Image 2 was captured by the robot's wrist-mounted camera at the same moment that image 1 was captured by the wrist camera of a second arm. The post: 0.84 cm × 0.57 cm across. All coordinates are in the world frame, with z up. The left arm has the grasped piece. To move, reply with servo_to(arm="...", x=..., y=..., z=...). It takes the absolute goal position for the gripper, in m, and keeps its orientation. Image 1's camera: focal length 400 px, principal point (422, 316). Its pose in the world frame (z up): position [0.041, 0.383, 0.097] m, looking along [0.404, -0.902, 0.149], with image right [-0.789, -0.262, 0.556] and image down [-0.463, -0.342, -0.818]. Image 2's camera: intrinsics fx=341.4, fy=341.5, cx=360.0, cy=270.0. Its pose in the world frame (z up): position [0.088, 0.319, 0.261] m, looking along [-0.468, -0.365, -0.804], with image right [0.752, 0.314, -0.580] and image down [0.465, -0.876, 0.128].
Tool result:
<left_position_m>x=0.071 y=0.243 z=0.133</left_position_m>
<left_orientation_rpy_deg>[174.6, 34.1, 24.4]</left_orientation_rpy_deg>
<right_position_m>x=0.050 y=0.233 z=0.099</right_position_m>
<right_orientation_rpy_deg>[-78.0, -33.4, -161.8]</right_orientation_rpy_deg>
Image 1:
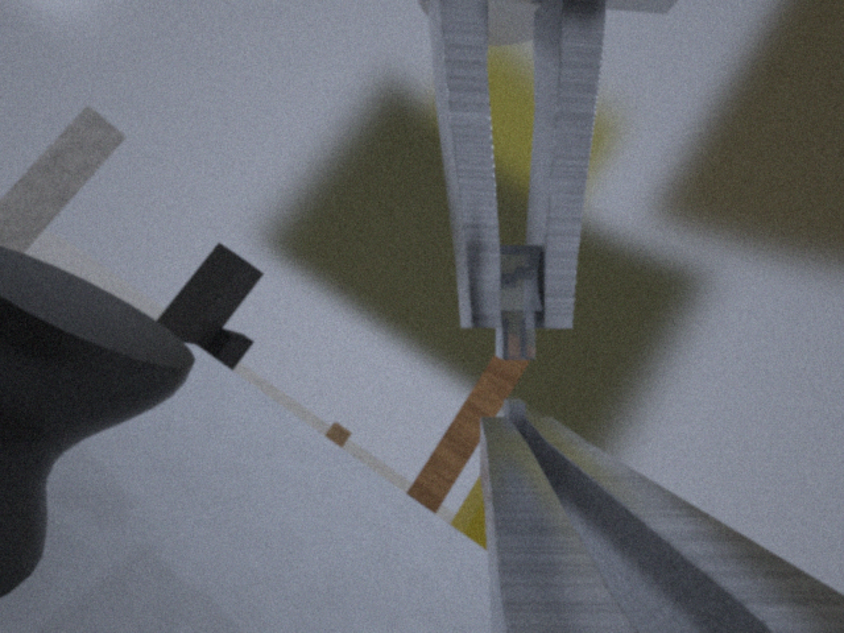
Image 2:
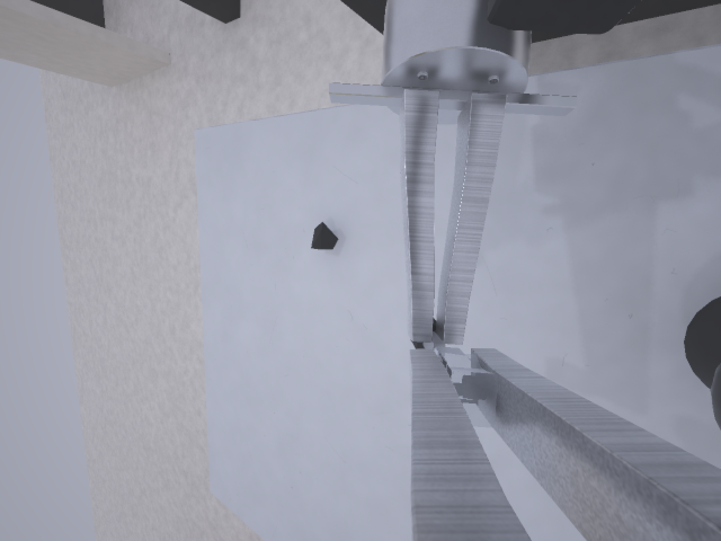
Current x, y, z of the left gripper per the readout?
x=0.071 y=0.243 z=0.133
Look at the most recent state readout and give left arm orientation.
[174.6, 34.1, 24.4]
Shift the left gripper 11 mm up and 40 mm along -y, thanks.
servo_to(arm="left", x=0.071, y=0.203, z=0.144)
